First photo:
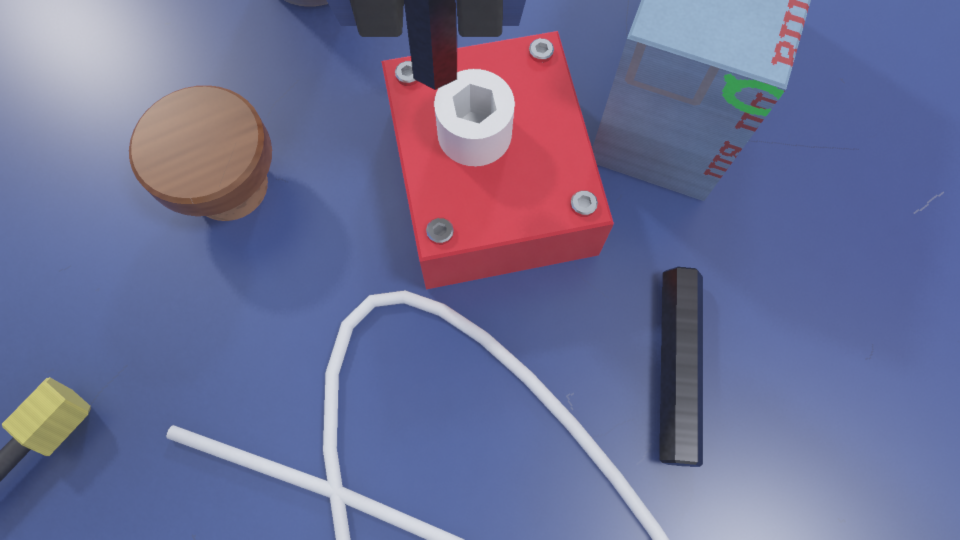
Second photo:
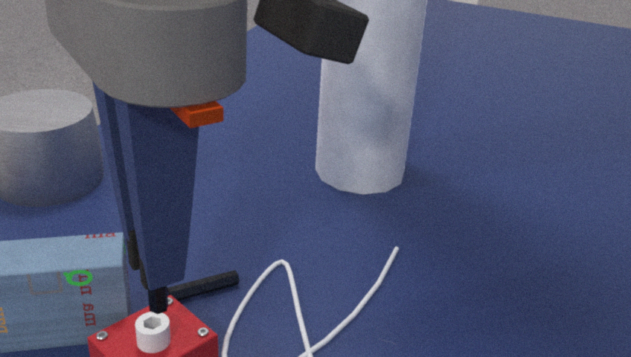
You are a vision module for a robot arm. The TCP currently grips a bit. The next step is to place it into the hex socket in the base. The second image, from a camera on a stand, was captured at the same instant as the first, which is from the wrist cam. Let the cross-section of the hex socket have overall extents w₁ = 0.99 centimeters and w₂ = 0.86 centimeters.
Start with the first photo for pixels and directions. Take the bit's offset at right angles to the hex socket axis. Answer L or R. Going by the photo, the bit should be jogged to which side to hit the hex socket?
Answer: R
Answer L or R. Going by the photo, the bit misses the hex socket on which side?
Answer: L
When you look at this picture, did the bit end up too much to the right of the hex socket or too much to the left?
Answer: left
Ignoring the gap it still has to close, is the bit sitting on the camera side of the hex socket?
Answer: Yes
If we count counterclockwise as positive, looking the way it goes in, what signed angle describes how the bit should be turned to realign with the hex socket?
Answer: 12°
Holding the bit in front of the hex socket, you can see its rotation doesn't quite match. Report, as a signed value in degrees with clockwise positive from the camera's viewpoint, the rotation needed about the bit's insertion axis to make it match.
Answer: -12 degrees
